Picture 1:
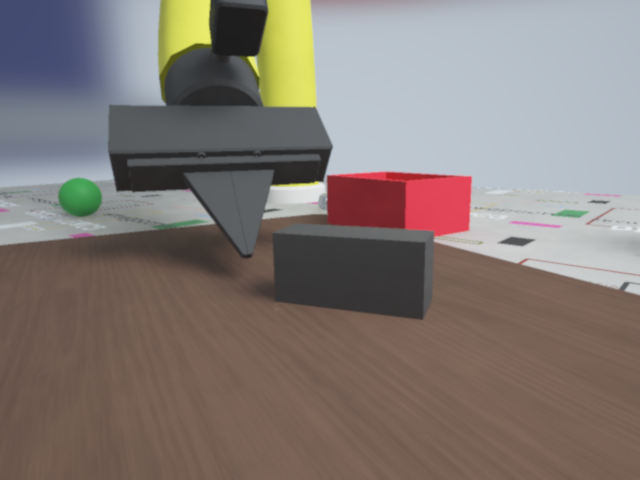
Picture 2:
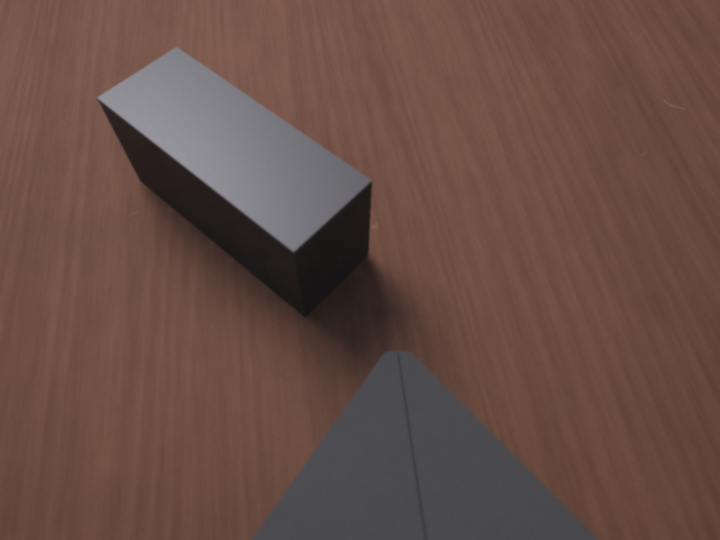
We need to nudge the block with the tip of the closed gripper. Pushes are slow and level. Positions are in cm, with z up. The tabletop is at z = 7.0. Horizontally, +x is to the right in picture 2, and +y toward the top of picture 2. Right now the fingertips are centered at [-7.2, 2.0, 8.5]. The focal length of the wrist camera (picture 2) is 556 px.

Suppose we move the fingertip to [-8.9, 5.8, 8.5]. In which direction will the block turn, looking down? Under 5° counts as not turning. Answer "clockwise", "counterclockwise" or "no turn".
counterclockwise

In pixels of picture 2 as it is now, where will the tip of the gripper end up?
[329, 221]

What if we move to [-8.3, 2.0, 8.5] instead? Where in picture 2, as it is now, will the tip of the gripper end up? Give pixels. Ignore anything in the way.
[352, 358]

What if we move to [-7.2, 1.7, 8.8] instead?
[398, 365]
